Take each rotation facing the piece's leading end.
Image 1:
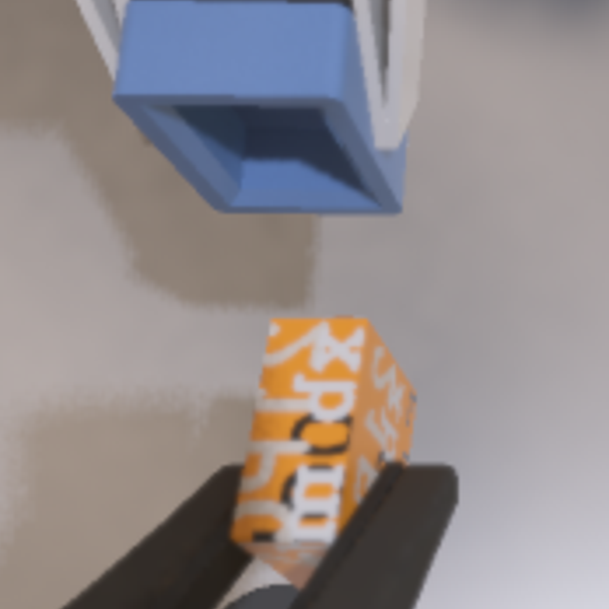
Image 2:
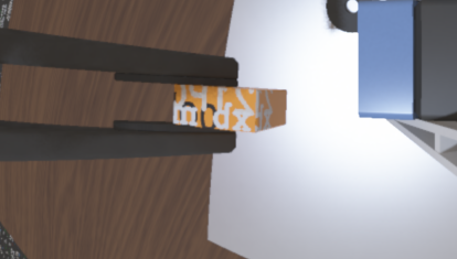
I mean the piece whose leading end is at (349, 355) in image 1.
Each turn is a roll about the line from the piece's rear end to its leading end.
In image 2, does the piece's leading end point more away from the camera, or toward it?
Toward
